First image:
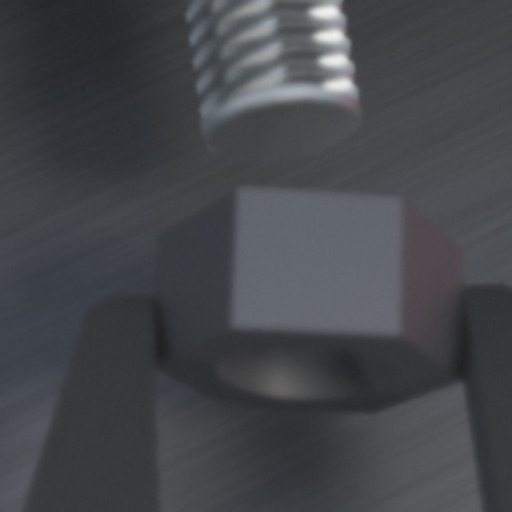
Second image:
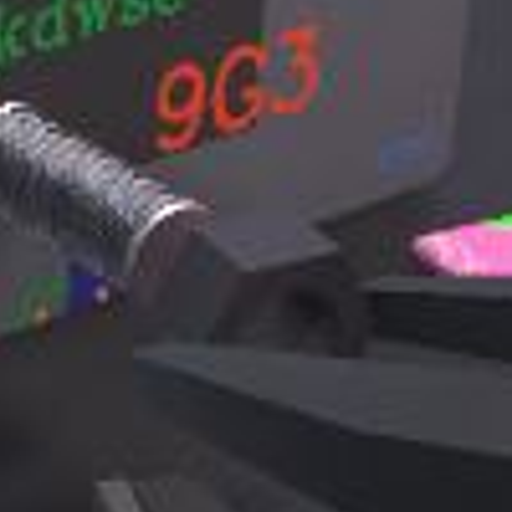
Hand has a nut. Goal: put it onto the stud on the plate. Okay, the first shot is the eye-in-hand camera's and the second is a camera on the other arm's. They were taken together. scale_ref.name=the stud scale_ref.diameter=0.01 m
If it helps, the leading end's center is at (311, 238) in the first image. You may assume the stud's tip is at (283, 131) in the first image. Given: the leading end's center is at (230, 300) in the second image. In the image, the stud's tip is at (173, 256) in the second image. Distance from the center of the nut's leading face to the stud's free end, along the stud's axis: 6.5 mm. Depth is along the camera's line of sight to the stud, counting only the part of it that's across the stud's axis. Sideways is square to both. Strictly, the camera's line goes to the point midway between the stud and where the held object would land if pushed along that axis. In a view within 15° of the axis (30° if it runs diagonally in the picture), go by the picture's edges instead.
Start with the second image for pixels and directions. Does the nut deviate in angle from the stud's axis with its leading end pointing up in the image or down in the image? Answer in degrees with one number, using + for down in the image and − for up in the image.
-7
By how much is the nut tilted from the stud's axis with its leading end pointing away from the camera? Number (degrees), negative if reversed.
8
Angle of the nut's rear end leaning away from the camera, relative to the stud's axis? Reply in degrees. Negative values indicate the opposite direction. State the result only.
-8
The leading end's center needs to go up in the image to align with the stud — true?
Yes
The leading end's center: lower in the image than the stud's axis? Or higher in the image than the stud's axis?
Lower
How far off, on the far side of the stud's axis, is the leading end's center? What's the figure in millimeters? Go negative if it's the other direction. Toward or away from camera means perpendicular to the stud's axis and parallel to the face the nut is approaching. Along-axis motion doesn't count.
1.6
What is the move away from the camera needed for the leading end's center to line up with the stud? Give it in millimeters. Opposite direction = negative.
-1.6
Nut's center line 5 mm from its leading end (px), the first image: (308, 317)
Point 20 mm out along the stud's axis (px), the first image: (334, 449)
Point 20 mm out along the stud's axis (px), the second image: (337, 356)
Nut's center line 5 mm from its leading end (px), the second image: (262, 328)
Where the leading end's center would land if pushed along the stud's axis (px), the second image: (179, 269)
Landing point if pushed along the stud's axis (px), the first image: (295, 140)
